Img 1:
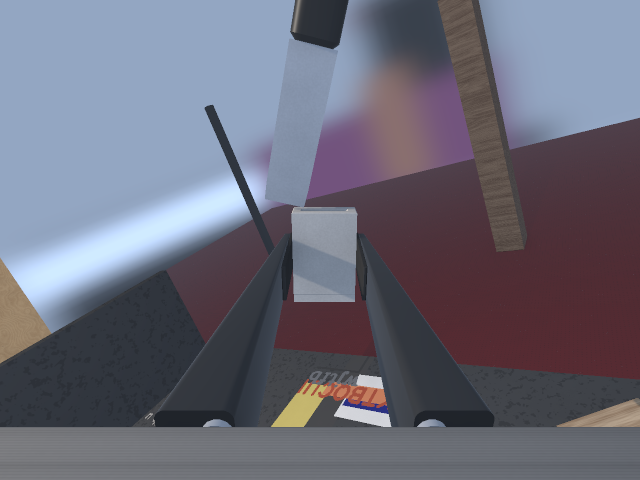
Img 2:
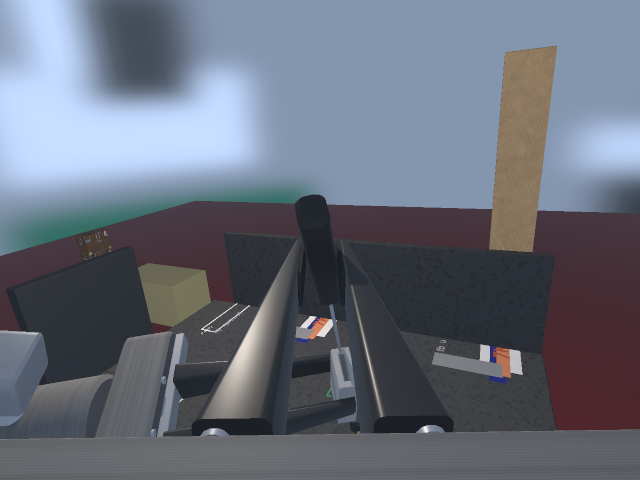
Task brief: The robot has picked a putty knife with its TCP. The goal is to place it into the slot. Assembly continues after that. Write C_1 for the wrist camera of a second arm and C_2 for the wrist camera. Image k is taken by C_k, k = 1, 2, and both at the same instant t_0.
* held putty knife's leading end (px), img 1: (284, 203)
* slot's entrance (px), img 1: (324, 209)
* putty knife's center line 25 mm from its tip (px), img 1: (294, 147)
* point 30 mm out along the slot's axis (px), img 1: (324, 140)
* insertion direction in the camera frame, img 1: [0.00, 0.95, 0.31]
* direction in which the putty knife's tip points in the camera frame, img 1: [-0.22, 0.88, 0.43]
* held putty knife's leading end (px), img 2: (337, 340)
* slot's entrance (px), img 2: (344, 366)
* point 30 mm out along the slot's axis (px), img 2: (345, 336)
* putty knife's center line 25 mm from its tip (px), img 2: (334, 323)
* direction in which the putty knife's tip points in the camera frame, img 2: [0.11, 0.61, 0.78]
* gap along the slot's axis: 3.2 mm
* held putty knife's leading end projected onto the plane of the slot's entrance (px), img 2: (337, 343)
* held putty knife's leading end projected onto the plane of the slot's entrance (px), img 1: (284, 210)
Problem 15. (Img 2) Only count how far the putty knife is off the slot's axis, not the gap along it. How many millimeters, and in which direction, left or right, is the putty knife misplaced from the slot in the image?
4.6 mm, left
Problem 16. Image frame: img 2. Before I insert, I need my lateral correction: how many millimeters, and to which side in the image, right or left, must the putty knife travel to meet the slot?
4.6 mm, right
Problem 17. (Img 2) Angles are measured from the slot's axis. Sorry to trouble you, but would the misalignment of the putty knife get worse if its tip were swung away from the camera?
Yes
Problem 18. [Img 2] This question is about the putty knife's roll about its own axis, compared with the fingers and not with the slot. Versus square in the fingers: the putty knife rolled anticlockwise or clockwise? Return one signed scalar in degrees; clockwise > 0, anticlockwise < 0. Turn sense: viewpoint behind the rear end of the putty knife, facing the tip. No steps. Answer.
-9
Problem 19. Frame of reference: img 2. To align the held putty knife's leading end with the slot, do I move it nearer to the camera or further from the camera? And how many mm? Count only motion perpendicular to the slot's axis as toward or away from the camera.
17.1 mm nearer
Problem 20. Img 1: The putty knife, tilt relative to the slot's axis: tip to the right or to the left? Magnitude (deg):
12° left
